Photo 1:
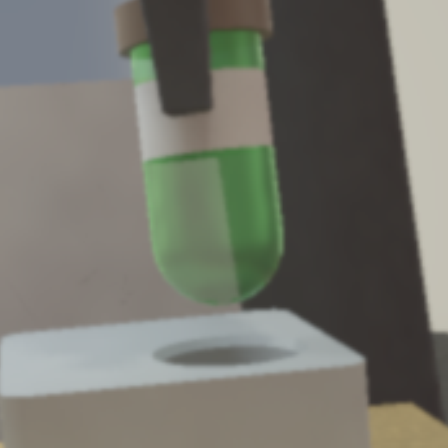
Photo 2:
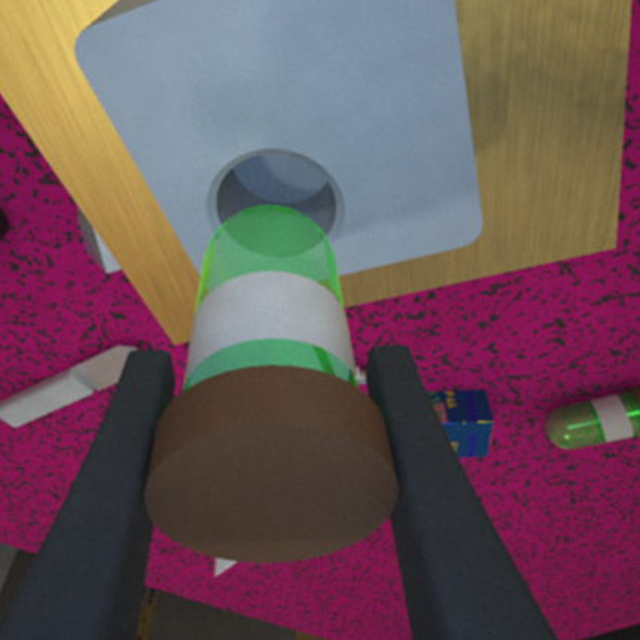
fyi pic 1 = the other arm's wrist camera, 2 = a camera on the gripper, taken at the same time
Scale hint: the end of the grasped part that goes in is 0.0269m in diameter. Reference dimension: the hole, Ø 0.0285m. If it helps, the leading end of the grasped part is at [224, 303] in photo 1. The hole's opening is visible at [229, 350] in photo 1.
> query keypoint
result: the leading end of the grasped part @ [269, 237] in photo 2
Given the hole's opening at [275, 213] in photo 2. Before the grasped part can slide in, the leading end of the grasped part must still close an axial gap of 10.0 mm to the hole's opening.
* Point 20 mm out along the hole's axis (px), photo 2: [268, 266]
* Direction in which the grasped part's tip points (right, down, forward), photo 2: [-0.05, -0.63, 0.77]
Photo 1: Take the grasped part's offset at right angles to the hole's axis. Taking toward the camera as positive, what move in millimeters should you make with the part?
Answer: -1 mm
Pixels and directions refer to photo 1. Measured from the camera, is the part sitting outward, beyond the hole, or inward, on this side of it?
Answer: Inward
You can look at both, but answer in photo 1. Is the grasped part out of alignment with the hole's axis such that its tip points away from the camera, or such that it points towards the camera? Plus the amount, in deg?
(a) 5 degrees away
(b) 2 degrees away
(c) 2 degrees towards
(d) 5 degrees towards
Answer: d
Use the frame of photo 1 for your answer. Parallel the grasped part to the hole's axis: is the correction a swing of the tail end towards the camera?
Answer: Yes
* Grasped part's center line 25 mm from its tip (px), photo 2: [270, 310]
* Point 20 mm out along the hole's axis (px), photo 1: [221, 255]
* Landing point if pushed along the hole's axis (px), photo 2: [272, 213]
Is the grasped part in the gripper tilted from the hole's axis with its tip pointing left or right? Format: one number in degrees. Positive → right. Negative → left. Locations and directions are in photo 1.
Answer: 2
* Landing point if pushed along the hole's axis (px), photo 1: [228, 350]
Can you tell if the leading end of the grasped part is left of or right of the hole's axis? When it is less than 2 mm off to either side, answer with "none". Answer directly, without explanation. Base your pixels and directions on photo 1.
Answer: none
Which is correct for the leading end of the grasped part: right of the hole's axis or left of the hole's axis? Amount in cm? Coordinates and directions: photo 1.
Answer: 0.0 cm
